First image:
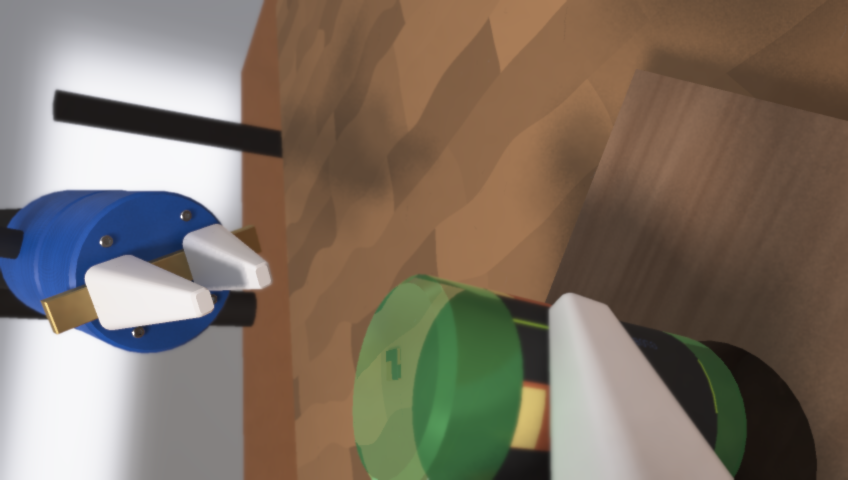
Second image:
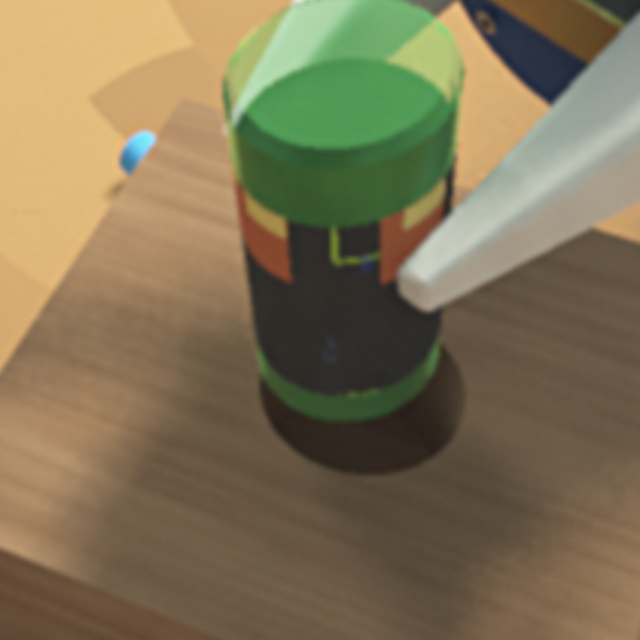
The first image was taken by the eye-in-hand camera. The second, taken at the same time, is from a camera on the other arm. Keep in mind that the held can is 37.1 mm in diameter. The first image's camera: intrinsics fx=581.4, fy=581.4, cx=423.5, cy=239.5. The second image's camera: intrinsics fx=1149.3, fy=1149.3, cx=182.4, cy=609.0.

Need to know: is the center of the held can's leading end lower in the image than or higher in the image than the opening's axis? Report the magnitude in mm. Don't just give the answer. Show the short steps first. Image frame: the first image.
Leading end at (673, 419), opening at (713, 438)
Gap along the axis ≈ 13.4 mm
Pushed straight in, it lands at (712, 416)
Its miss has a component of 22.4 px up in the image
Scale that way ≈ 4.6 px/mm
Offset = 22.4 / 4.6 = 4.9 mm
So: 4.9 mm higher
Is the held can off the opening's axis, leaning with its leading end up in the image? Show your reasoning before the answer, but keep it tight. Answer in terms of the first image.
Leading end at (673, 419)
50 mm back along its center line: (489, 391)
If it were straight, that would be at (489, 433)
The difference has a component of 41.1 px up in the image
At about 5.63 px/mm, that's 41.1 / 5.63 = 7.3 mm
Its rear end leans asin(7.3 / 50) = 8° that way, so its leading end points down in the image
So: no
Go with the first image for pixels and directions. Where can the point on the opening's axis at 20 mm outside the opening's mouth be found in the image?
(654, 444)
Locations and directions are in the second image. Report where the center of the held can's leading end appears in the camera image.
(347, 351)
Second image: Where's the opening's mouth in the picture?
(362, 389)
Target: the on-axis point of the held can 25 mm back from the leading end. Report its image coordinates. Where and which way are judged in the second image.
(345, 269)
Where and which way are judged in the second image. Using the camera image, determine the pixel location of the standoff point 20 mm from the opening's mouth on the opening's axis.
(375, 327)
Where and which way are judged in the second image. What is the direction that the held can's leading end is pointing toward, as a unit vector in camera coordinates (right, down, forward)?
[0.14, 0.41, 0.90]
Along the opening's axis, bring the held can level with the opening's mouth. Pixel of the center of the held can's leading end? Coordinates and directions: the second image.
(339, 391)
